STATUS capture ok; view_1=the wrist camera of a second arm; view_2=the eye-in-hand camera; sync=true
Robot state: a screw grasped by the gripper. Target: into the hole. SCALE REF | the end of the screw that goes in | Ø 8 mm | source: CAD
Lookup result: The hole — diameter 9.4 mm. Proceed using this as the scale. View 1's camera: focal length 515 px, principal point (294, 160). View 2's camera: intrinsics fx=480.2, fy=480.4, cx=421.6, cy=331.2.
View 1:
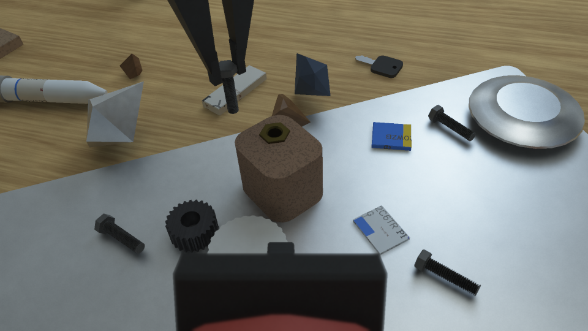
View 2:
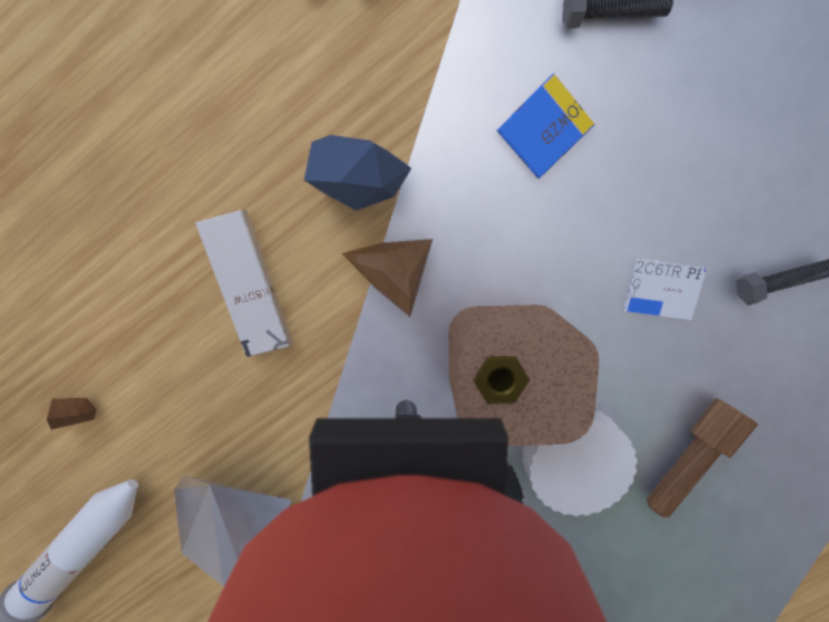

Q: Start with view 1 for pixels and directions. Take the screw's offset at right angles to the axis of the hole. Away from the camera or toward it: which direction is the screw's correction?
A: Toward the camera.

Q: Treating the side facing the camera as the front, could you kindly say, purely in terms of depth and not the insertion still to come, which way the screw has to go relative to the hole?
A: Toward the front

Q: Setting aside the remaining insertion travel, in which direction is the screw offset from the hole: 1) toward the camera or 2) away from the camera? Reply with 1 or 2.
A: 2

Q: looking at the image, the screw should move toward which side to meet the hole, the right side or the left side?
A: the right side

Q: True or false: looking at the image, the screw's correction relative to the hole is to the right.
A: True
